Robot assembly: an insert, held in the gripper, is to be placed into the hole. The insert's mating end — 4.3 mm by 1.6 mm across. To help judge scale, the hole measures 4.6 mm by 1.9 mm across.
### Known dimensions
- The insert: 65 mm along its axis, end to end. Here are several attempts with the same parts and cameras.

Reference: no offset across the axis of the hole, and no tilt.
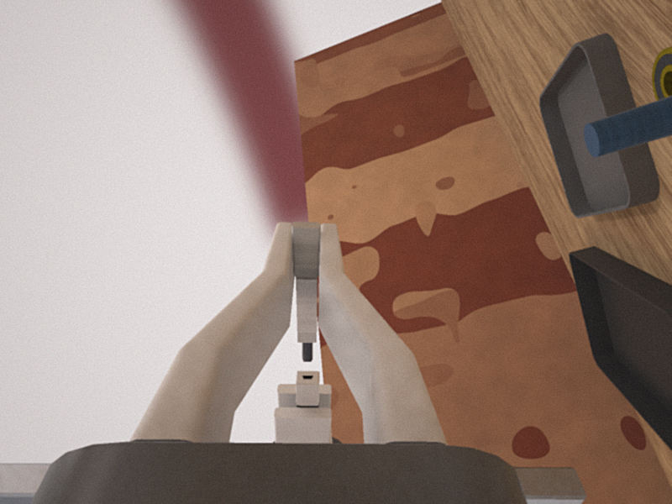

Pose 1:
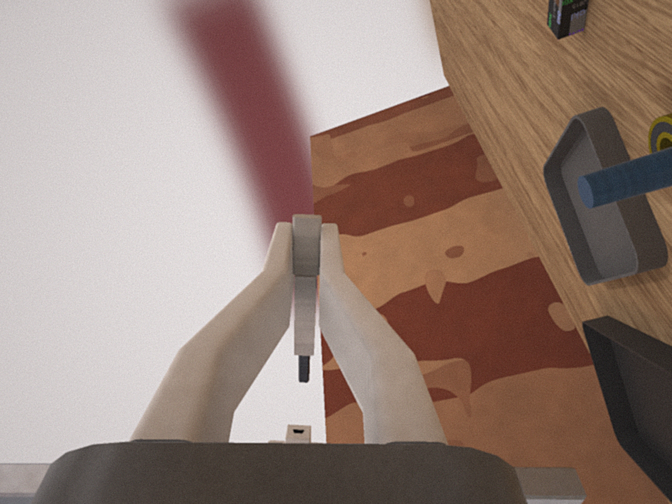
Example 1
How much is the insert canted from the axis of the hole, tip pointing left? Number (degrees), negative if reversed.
1
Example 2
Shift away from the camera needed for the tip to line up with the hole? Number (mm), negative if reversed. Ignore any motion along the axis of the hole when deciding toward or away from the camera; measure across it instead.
-4
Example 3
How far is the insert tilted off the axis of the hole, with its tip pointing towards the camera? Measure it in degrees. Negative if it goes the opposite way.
4
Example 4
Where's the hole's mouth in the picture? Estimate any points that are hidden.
(298, 431)
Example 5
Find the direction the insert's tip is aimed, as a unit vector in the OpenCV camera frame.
[-0.05, 0.91, 0.41]

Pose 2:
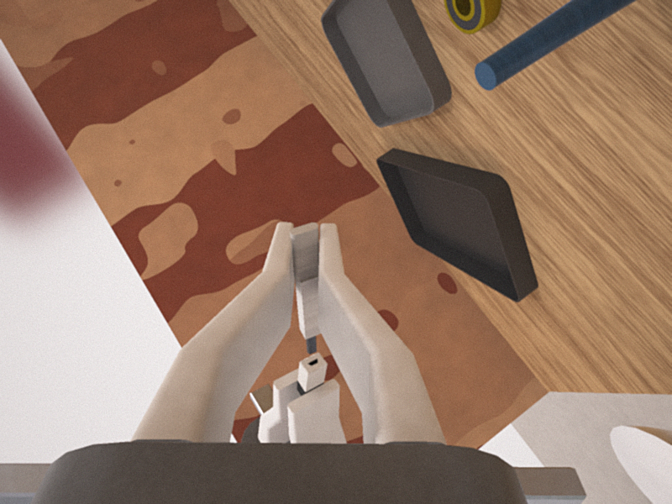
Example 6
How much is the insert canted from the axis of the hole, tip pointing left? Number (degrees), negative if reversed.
-7
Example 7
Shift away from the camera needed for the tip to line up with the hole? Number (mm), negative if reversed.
-1
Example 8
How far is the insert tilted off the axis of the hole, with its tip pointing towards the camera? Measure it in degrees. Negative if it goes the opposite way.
1
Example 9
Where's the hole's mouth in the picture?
(313, 362)
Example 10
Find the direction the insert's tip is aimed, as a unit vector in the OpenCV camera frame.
[0.00, 0.73, 0.68]

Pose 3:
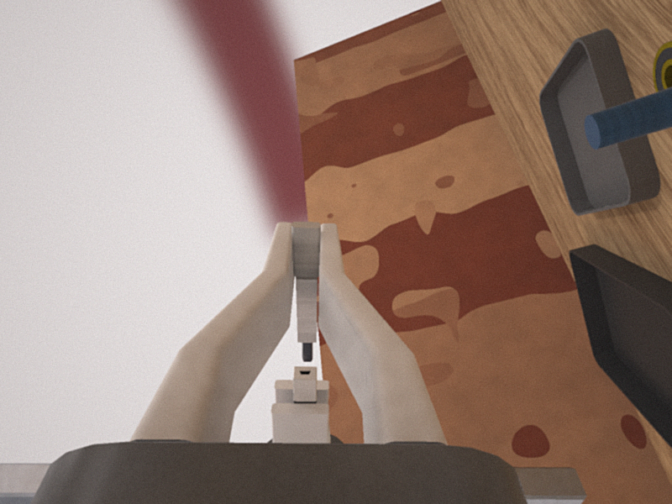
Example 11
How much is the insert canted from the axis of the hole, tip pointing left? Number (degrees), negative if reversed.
0
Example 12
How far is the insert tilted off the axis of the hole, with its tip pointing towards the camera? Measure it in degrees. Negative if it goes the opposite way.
0
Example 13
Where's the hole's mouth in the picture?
(305, 372)
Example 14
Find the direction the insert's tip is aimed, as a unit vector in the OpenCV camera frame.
[-0.03, 0.79, 0.62]

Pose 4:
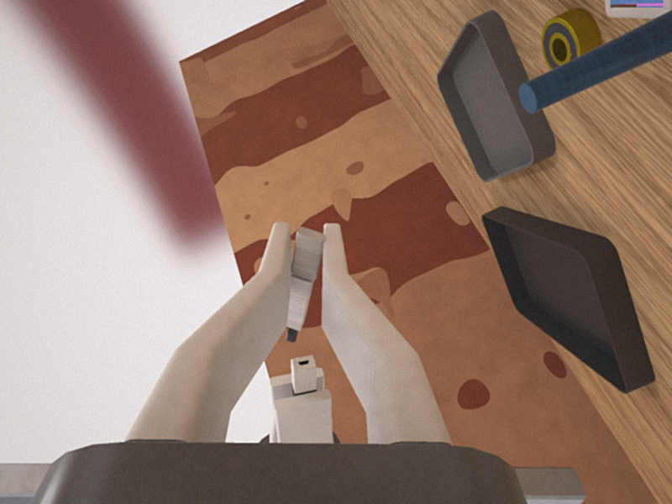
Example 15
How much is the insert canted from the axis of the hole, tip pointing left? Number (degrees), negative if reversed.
7
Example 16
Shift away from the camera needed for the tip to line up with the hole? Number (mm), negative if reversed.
-7
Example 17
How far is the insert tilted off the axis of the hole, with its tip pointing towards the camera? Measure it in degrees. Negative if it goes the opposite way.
-12
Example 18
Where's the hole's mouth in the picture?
(303, 362)
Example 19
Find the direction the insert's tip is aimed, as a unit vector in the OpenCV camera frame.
[-0.17, 0.64, 0.75]

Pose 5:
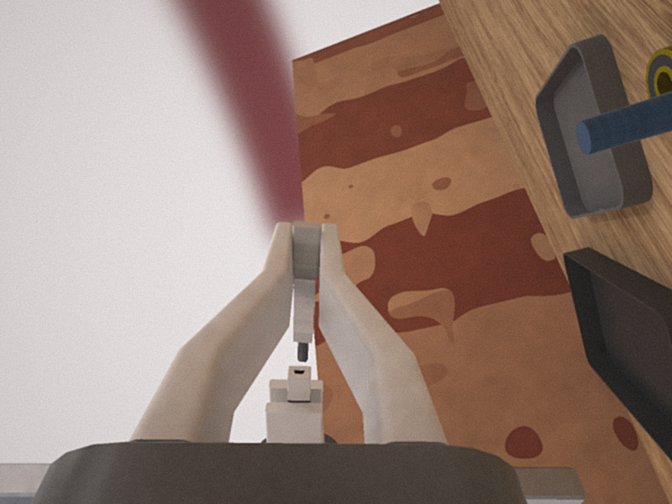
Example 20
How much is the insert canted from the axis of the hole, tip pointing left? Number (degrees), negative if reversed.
1
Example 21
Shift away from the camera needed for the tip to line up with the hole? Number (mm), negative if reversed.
2
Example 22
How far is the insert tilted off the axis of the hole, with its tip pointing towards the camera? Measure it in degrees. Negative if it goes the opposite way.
0
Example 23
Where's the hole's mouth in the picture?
(299, 372)
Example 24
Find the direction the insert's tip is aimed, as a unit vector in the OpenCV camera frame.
[-0.07, 0.79, 0.61]

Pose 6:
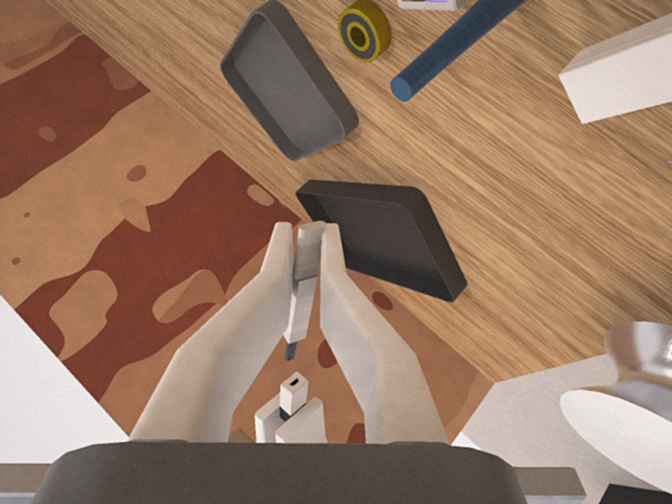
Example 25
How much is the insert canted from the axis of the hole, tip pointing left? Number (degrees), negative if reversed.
4
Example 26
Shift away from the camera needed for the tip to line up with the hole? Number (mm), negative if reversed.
-3
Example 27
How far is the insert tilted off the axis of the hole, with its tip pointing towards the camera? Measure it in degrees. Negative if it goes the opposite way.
0
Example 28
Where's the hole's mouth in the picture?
(294, 382)
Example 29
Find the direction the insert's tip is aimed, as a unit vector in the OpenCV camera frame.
[-0.17, 0.77, 0.61]

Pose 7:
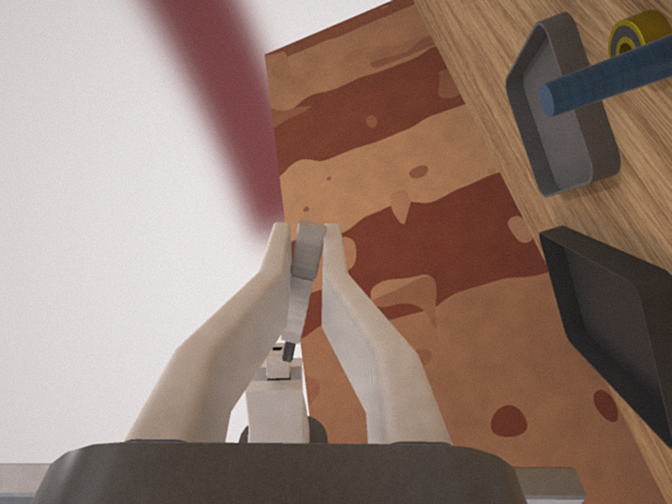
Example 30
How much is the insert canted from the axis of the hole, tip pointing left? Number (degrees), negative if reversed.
9
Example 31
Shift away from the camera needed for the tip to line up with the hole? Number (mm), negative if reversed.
8
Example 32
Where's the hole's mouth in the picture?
(277, 348)
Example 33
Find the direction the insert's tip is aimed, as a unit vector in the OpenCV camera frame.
[-0.19, 0.78, 0.59]
